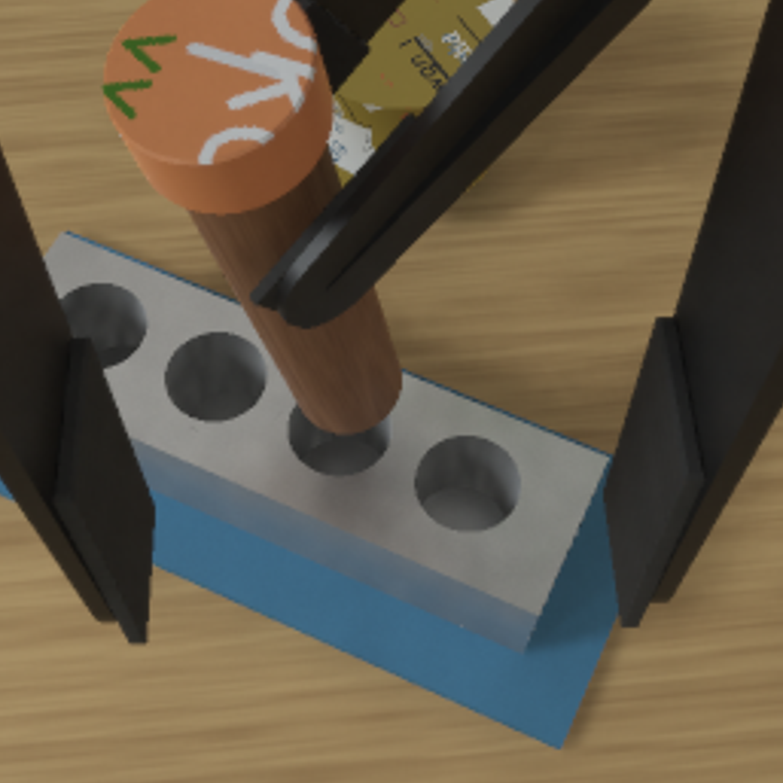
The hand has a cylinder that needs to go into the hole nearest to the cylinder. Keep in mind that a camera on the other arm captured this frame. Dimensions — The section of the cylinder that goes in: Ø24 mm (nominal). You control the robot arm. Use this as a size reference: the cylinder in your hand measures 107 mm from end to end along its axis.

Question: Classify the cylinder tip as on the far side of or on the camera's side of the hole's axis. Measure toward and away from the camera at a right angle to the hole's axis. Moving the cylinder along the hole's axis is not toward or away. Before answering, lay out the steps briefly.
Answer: Leading end at (349,386), hole at (339,428)
Gap along the axis ≈ 17.2 mm
Pushed straight in, it lands at (351,422)
Its miss has a component of 5.2 px away from the camera
Scale that way ≈ 3.79 px/mm
Offset = 5.2 / 3.79 = 1.4 mm
So: far side

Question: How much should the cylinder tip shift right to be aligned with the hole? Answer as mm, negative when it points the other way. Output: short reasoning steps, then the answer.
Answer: Leading end at (349,386), hole at (339,428)
Gap along the axis ≈ 17.2 mm
Pushed straight in, it lands at (351,422)
Its miss has a component of 12.3 px right
Scale that way ≈ 4.25 px/mm
Offset = 12.3 / 4.25 = 2.9 mm
So: -2.9

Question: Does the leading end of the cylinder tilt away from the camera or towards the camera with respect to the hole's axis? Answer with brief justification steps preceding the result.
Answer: Leading end at (349,386)
50 mm back along its center line: (300,275)
If it were straight, that would be at (343,247)
The difference has a component of 22.9 px towards the camera
At about 4.67 px/mm, that's 22.9 / 4.67 = 4.9 mm
Its tail end leans asin(4.9 / 50) = 6° that way, so its leading end points away from the camera
So: away

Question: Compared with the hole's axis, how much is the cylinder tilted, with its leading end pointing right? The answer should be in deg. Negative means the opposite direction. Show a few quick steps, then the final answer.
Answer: Leading end at (349,386)
50 mm back along its center line: (300,275)
If it were straight, that would be at (343,247)
The difference has a component of 44.3 px left
At about 5.55 px/mm, that's 44.3 / 5.55 = 8.0 mm
Its tail end leans asin(8.0 / 50) = 9° that way, so its leading end points right
So: 9

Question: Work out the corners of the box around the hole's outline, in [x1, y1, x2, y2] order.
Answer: [287, 382, 391, 476]

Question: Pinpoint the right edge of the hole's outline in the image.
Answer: (391,425)

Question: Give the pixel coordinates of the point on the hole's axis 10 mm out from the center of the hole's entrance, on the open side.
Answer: (338,408)

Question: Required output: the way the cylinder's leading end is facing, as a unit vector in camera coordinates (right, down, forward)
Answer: [0.15, 0.24, 0.96]

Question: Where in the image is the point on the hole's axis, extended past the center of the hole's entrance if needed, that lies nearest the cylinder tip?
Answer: (337,392)

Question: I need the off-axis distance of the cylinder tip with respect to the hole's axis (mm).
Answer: 3.2 mm
